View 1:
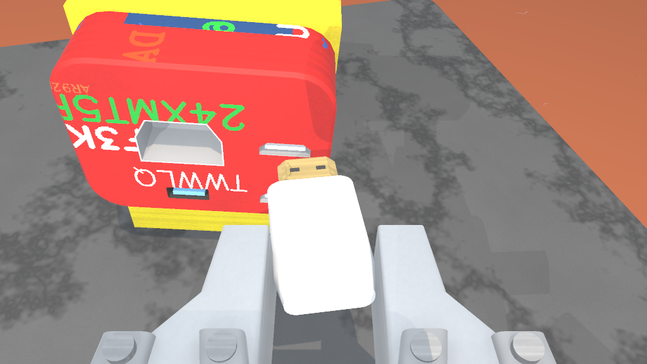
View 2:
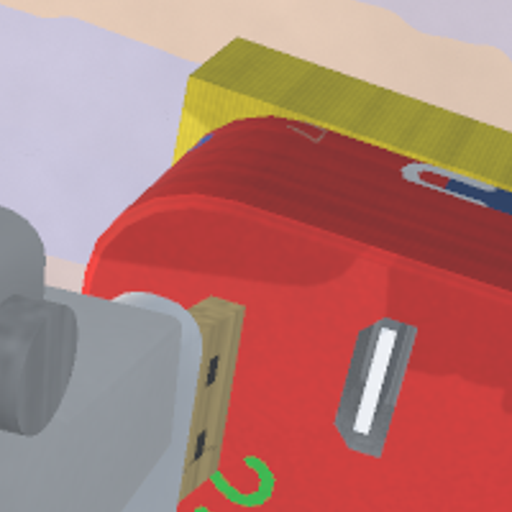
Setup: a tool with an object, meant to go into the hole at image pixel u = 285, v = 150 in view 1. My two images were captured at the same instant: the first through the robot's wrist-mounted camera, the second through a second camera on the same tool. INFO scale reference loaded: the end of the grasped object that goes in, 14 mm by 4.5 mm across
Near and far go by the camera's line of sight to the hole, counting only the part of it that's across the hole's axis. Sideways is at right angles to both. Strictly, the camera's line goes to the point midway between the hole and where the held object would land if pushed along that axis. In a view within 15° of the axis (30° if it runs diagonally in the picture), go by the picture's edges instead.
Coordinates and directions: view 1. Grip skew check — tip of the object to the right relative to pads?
No
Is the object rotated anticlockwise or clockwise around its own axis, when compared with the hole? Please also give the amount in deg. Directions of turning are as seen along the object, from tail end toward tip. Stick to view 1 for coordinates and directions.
5° anticlockwise
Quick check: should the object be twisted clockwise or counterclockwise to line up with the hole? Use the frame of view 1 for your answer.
clockwise
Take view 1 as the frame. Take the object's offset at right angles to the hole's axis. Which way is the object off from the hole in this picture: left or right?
right
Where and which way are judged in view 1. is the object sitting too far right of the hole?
yes
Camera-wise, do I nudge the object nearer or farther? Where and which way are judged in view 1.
farther
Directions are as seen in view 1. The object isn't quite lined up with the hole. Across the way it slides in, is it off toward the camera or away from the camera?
toward
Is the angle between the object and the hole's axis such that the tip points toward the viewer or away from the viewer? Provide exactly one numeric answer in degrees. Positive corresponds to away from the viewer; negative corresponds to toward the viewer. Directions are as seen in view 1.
9
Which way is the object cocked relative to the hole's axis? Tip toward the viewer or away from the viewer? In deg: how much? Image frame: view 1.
9° away
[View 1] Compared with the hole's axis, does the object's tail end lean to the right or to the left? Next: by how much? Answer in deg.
7° right
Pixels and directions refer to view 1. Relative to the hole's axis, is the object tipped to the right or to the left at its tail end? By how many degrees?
7° right
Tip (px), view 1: (306, 164)
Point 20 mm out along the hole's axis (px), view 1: (281, 206)
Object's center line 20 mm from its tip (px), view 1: (316, 222)
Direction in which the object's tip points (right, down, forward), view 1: [-0.13, -0.64, 0.75]
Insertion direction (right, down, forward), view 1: [0.00, -0.75, 0.66]
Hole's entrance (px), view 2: (372, 386)
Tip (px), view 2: (204, 380)
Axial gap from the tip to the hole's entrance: 0.0151 m
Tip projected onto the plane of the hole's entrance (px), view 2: (266, 296)
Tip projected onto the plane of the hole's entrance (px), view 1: (307, 123)
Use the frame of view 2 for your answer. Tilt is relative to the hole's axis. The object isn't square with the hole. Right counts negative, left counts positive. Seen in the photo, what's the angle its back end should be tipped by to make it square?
-10°
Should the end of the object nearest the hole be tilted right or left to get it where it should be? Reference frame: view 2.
left
